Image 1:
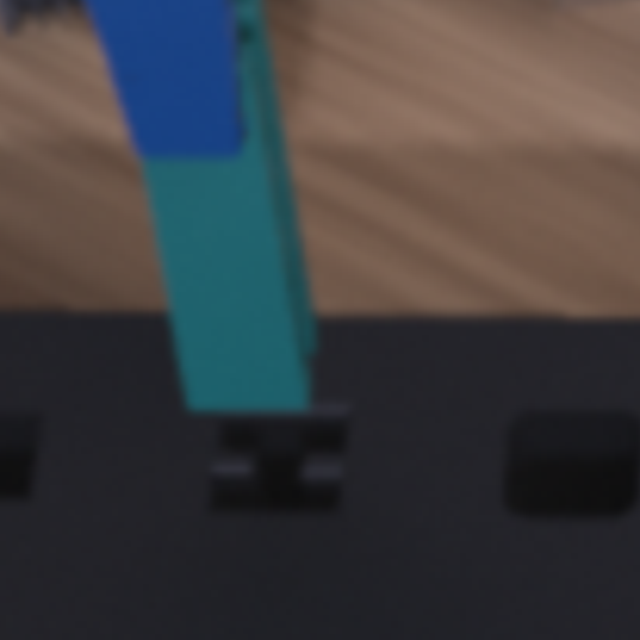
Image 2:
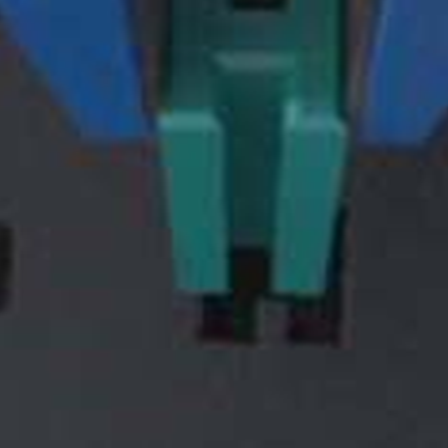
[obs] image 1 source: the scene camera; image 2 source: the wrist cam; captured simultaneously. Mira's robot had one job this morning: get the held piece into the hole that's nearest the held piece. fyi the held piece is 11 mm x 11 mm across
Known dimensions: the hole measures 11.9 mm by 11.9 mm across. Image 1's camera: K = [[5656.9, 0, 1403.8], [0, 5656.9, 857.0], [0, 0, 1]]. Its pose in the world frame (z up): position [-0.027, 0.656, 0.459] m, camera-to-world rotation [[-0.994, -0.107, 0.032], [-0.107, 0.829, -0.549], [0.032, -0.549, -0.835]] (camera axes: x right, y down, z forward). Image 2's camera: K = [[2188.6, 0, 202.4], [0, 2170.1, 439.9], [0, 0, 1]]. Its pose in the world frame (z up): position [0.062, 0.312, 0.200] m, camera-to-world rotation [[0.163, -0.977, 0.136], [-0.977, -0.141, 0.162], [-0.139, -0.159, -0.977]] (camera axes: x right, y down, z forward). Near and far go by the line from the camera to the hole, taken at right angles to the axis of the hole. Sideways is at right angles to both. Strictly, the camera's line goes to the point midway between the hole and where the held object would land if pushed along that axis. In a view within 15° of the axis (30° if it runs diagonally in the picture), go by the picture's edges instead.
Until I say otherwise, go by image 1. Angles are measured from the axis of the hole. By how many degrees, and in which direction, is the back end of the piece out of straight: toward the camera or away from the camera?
7°, away from the camera
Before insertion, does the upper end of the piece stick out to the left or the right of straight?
right
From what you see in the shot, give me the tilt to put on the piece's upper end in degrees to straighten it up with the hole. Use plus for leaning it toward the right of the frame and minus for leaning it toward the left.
-2°
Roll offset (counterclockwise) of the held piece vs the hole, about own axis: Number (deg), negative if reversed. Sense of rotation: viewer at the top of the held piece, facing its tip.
1
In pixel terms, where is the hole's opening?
[278, 460]
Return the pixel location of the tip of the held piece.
[254, 374]
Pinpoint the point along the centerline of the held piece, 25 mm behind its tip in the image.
[219, 178]
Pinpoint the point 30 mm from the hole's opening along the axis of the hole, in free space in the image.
[234, 261]
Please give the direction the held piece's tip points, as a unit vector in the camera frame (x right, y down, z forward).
[-0.03, 0.65, 0.76]
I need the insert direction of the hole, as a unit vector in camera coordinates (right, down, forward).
[-0.03, 0.55, 0.84]
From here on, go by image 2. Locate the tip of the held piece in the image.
[251, 226]
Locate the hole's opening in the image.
[274, 271]
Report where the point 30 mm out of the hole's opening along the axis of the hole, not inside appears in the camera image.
[228, 172]
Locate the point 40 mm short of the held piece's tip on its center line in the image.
[254, 56]
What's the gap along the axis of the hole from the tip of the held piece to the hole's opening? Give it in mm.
13.7 mm
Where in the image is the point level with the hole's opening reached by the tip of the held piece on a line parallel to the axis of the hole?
[270, 267]
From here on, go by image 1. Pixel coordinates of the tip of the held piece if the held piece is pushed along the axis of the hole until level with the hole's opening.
[274, 462]
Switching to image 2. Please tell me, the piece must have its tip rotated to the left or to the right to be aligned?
To the right.
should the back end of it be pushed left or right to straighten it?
left
